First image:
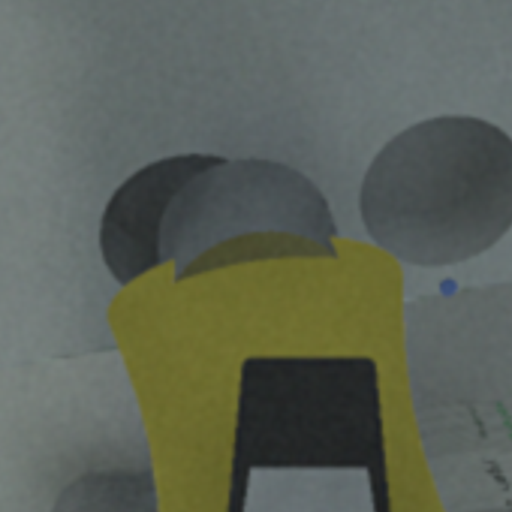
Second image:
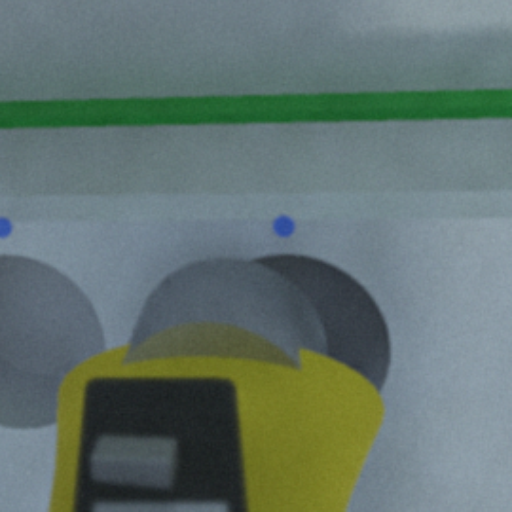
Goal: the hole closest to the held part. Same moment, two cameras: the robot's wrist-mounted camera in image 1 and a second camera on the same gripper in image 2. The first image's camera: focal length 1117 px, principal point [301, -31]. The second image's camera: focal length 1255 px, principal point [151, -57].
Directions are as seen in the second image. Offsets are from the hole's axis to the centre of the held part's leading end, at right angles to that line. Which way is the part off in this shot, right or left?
It's off to the left.

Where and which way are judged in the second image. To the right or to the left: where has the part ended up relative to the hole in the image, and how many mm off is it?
To the left, 5.6 mm
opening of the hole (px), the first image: [189, 232]
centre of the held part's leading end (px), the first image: [244, 232]
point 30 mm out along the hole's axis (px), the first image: [214, 444]
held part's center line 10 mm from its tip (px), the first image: [256, 290]
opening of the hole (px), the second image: [291, 346]
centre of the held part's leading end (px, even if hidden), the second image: [231, 344]
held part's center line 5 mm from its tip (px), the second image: [225, 370]
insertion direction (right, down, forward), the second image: [0.17, -0.17, 0.97]
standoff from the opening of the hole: 0.7 mm
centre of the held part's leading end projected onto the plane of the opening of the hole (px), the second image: [232, 340]
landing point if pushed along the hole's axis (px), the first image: [243, 228]
